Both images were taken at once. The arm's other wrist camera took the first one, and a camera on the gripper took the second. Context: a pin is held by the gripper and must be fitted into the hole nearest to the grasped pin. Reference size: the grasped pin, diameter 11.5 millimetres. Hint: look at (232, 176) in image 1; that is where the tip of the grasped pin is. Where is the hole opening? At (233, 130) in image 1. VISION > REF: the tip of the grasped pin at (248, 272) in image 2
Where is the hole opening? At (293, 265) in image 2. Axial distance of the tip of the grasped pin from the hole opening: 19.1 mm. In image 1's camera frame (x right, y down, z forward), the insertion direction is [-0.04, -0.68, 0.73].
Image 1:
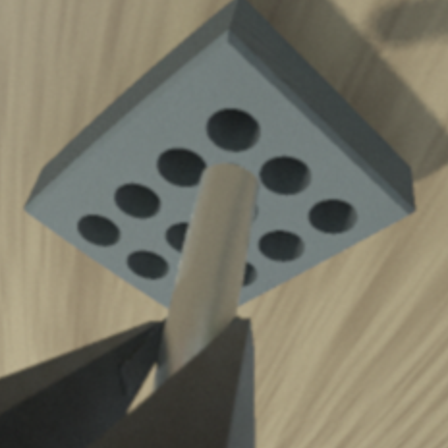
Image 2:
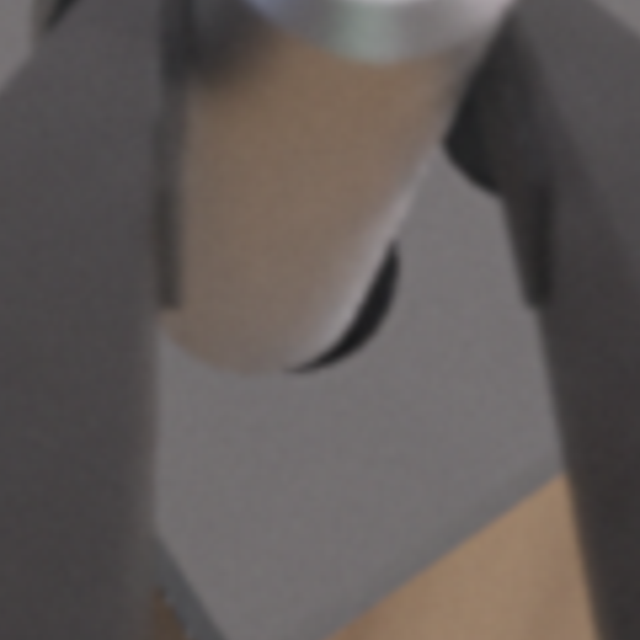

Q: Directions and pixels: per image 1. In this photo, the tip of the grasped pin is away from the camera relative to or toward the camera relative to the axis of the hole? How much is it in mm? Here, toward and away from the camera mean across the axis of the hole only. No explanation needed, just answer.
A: 4.1 mm toward
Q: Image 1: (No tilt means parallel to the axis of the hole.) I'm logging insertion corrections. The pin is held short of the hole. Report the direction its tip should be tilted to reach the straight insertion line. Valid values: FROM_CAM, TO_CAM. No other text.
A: FROM_CAM
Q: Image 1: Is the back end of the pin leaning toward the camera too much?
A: No
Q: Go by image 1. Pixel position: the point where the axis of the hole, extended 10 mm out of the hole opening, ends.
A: (227, 160)
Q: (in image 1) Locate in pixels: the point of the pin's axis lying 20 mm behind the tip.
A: (213, 262)
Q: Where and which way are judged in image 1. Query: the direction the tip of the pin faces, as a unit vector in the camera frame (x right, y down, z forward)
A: [0.03, -0.77, 0.64]
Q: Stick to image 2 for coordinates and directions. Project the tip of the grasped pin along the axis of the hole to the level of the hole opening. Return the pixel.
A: (242, 321)
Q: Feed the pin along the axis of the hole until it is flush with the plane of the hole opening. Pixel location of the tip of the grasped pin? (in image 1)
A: (243, 117)
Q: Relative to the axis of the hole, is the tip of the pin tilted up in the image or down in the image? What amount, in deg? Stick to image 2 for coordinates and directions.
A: 7.1° down
